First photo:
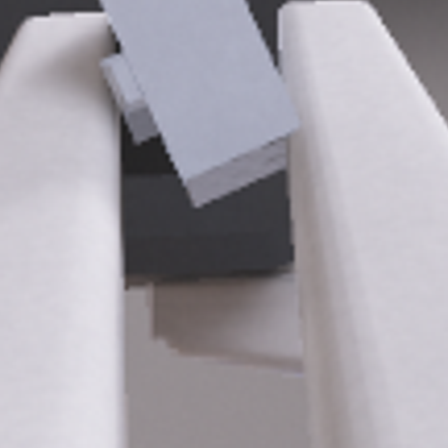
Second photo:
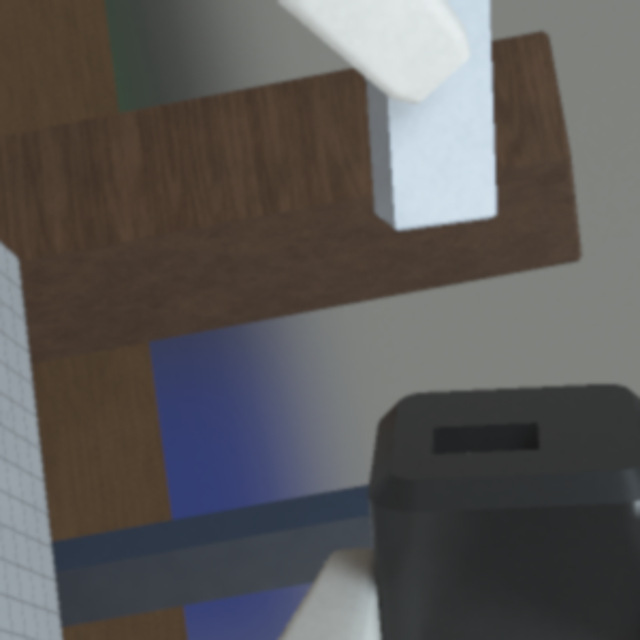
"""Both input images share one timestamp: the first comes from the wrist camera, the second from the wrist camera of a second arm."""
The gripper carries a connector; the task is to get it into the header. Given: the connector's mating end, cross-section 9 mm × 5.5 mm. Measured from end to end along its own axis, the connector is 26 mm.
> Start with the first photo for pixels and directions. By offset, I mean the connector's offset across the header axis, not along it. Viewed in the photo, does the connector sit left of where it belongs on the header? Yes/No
No
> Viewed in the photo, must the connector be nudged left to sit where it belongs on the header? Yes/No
Yes
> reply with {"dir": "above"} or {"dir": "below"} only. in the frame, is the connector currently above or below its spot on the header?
{"dir": "below"}
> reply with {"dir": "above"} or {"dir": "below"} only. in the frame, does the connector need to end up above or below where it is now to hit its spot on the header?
{"dir": "above"}
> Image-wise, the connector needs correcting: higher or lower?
Higher
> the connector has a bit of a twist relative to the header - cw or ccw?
ccw
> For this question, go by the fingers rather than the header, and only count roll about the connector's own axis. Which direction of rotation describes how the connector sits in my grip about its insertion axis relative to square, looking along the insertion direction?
Counterclockwise
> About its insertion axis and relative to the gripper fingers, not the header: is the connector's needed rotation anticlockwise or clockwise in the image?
clockwise
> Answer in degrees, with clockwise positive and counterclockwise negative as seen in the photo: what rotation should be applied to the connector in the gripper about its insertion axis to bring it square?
+21°
